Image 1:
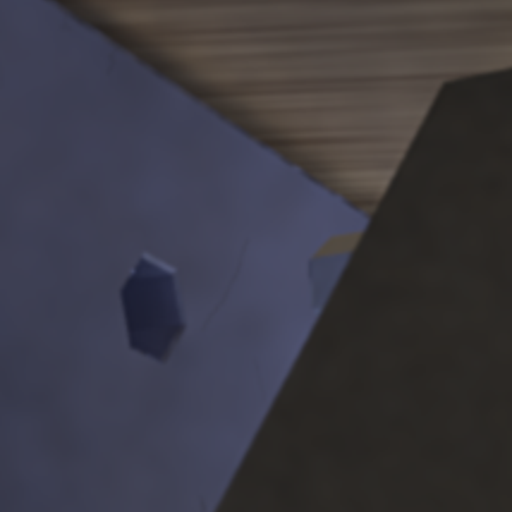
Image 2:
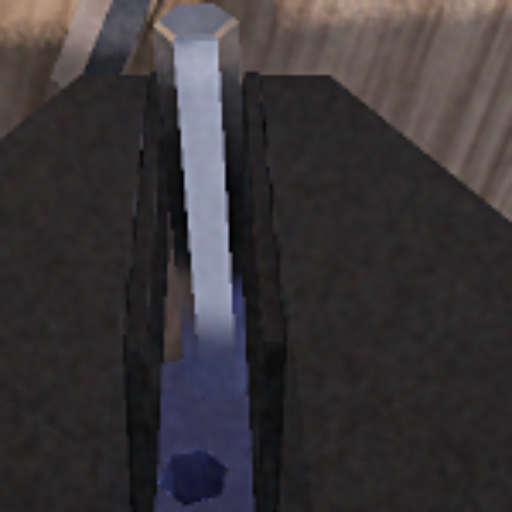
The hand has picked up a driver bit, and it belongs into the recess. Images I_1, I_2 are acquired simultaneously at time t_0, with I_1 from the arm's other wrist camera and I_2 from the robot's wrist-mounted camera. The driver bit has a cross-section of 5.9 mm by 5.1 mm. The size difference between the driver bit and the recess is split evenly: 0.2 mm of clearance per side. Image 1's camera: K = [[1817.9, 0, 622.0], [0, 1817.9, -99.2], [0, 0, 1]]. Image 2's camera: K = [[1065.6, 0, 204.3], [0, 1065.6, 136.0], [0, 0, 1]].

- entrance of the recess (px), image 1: (154, 308)
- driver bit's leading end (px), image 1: (328, 286)
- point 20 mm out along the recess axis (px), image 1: (450, 264)
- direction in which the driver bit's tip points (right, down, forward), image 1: [-0.92, 0.20, 0.33]
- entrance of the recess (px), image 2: (193, 474)
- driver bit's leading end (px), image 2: (220, 380)
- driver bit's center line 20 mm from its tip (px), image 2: (207, 195)
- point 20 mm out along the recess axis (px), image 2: (177, 312)
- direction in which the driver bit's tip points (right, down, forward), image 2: [0.06, 0.83, 0.55]
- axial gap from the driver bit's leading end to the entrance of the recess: 10.0 mm
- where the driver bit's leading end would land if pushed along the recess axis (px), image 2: (225, 456)
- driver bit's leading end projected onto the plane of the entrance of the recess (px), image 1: (188, 307)

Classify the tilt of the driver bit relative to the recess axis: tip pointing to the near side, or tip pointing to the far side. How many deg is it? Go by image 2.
1° to the near side

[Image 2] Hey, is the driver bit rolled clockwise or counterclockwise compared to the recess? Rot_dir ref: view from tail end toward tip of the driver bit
clockwise

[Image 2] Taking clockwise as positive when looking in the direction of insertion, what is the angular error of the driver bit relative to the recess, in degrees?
15°

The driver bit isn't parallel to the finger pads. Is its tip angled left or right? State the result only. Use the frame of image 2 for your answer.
right

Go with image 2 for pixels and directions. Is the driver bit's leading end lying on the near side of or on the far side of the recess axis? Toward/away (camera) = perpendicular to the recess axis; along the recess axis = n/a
far side

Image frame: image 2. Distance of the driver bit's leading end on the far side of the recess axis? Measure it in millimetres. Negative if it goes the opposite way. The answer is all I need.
1.7

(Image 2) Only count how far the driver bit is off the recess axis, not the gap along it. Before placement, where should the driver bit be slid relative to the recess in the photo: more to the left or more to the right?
It should be slid more to the left.

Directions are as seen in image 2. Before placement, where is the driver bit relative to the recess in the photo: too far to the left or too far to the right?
It's too far to the right.

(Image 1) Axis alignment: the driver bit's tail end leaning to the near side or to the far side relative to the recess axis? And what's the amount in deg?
0°

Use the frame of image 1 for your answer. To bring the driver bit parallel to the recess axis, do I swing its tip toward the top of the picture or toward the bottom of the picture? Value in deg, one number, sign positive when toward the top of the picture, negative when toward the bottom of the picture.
0
